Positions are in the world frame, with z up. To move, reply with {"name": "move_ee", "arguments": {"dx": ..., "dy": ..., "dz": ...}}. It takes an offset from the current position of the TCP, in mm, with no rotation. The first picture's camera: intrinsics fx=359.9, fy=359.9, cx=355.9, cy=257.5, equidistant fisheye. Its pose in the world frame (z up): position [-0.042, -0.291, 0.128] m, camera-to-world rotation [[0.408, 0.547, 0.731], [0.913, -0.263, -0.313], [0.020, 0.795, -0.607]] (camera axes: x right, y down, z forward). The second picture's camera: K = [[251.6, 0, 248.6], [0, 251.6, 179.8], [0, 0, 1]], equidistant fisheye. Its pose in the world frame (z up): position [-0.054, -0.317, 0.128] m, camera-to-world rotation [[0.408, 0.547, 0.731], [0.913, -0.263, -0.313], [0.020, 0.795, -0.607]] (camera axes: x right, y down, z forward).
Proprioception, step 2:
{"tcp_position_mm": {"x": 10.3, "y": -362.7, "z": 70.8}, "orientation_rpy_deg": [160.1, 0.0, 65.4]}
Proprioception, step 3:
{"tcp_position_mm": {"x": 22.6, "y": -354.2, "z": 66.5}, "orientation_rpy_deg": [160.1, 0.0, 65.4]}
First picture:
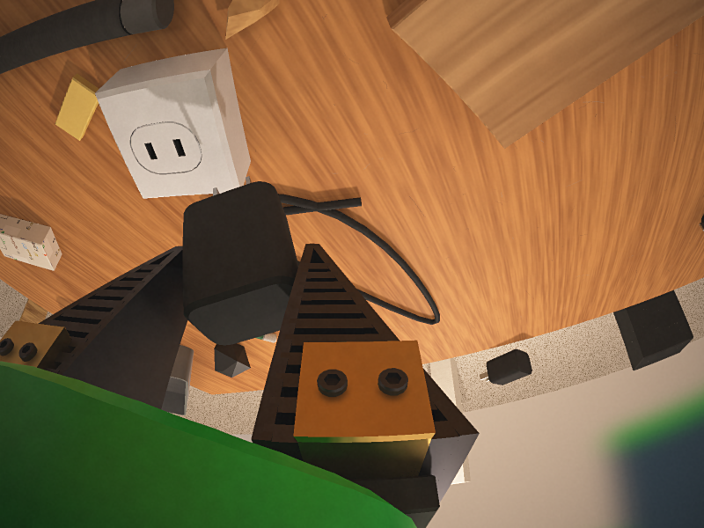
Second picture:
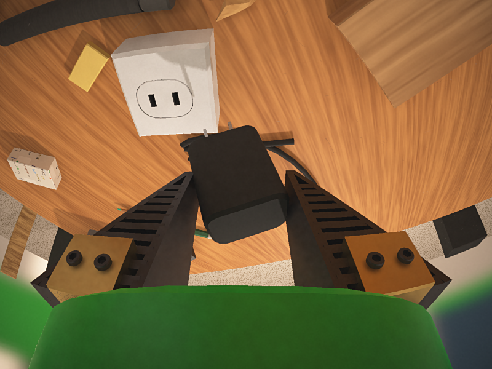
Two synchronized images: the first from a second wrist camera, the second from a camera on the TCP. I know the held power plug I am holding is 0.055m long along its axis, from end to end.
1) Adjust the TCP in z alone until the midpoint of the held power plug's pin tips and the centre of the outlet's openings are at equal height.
{"name": "move_ee", "arguments": {"dx": 0.0, "dy": 0.0, "dz": -8.5}}
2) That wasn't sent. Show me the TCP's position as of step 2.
{"x": 10.3, "y": -362.7, "z": 70.8}
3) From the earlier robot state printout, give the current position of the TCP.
{"x": 22.6, "y": -354.2, "z": 66.5}
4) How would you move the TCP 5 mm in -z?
{"name": "move_ee", "arguments": {"dx": 0.0, "dy": 0.0, "dz": -5.0}}
